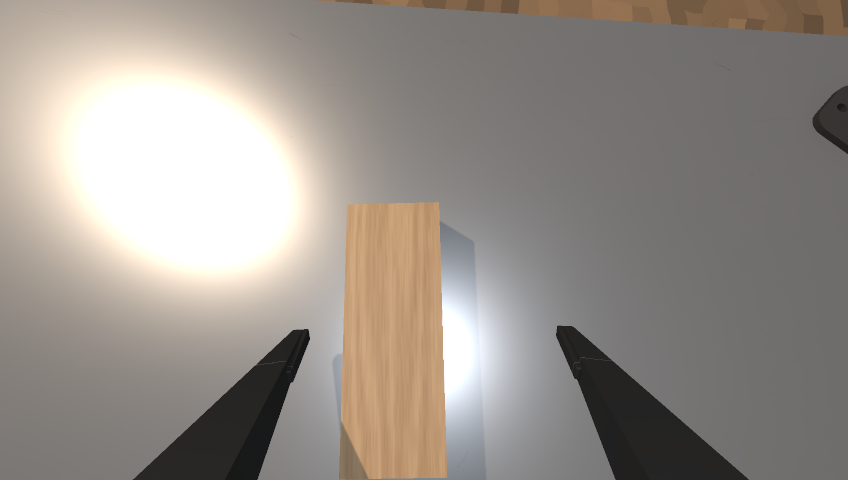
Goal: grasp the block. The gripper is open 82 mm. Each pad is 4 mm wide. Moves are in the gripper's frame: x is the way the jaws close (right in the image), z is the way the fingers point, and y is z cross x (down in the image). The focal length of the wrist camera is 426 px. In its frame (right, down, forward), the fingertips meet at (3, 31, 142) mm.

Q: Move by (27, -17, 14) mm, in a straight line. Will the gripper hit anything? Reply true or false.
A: true

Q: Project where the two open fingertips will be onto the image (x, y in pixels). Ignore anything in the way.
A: (389, 268) and (628, 264)
